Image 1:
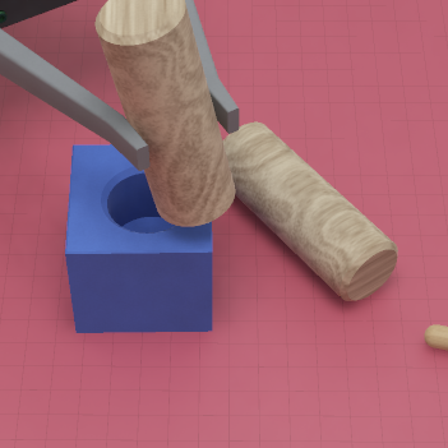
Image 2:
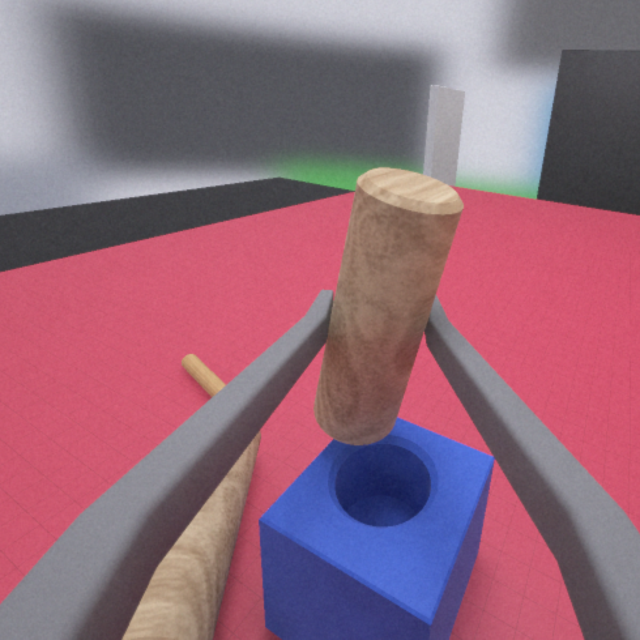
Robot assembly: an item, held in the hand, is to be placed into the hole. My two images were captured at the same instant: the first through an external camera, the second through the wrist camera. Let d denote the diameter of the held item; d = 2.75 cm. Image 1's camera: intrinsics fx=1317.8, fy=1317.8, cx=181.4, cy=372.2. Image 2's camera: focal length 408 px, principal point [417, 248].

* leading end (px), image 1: [196, 200]
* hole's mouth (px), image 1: [147, 198]
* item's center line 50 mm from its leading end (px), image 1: [162, 88]
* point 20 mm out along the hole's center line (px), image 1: [145, 157]
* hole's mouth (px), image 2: [383, 475]
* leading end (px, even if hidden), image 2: [355, 412]
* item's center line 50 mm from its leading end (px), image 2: [387, 286]
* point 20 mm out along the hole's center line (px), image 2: [387, 422]
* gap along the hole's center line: 8.6 mm
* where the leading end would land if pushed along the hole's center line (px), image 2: [354, 433]
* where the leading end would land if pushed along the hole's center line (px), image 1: [197, 218]
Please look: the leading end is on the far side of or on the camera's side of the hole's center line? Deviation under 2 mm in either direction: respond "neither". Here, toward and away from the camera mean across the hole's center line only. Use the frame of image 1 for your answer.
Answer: camera's side
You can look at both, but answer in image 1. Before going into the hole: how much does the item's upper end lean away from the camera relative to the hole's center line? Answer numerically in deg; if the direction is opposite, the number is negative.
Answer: +2
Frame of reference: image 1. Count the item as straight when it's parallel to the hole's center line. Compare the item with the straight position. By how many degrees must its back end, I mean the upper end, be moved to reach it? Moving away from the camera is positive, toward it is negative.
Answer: -2°
